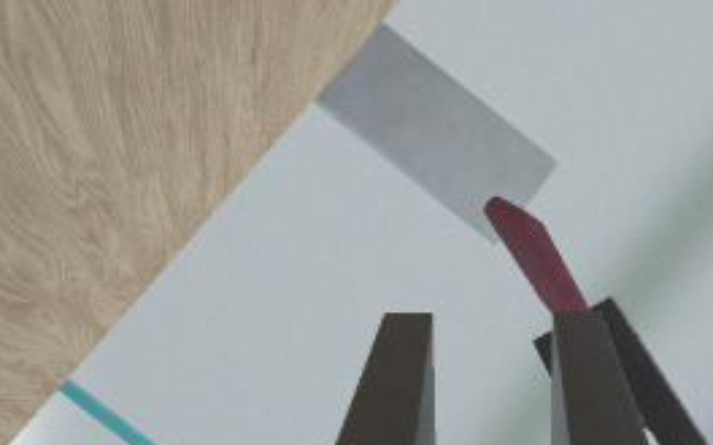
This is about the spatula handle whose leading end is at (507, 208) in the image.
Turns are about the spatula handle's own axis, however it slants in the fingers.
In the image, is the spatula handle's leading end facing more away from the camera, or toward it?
toward

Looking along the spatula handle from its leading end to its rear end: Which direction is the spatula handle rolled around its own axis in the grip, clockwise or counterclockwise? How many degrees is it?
counterclockwise, 29.8°
